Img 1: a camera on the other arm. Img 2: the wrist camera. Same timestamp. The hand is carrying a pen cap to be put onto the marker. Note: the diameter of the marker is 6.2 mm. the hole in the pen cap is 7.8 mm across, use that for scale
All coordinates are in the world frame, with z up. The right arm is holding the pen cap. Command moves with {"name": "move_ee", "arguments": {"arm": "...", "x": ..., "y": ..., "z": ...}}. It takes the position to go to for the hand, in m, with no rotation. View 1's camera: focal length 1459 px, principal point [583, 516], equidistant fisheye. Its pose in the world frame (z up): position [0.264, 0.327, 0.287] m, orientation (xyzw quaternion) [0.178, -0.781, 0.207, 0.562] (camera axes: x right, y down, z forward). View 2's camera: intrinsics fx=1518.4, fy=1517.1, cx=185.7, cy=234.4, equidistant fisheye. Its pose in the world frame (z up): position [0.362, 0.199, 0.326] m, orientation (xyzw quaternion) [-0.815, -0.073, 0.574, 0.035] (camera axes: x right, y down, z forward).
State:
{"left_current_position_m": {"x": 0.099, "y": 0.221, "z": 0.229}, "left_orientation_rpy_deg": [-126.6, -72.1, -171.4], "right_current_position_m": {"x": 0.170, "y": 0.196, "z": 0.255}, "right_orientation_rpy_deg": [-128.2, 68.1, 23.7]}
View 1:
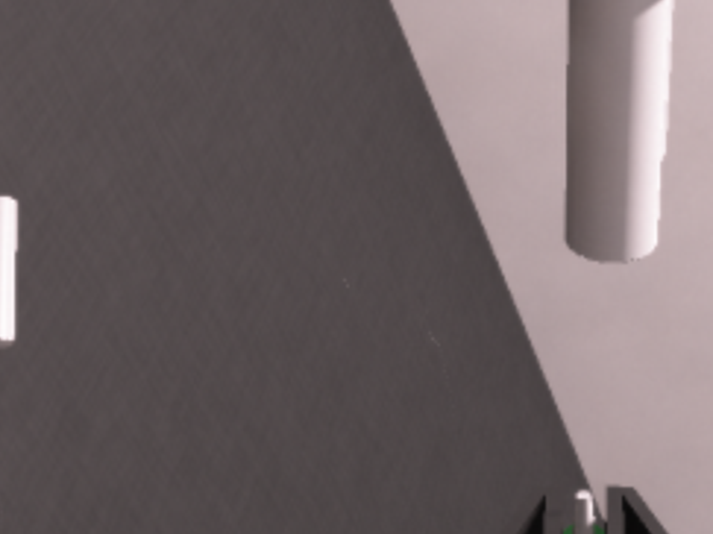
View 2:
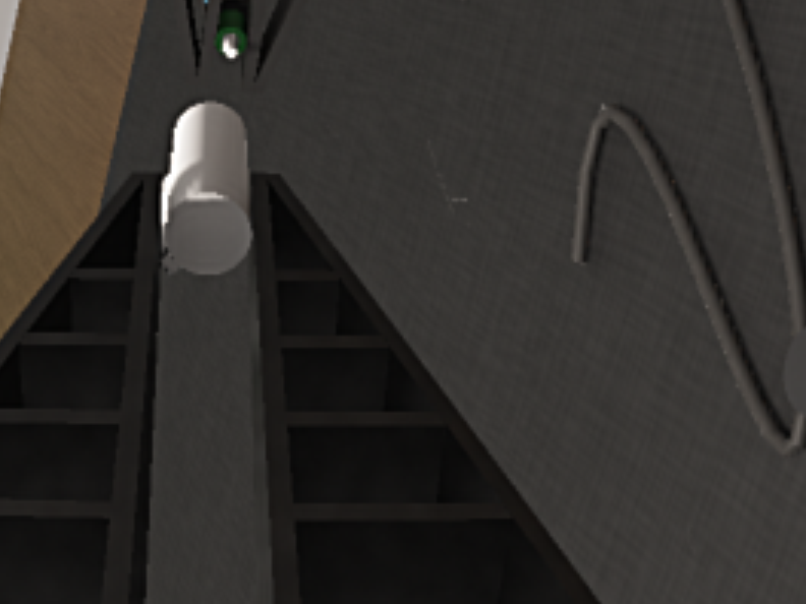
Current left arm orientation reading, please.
[-126.6, -72.1, -171.4]
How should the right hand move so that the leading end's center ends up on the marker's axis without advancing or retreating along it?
{"name": "move_ee", "arguments": {"arm": "right", "x": 0.172, "y": 0.198, "z": 0.252}}
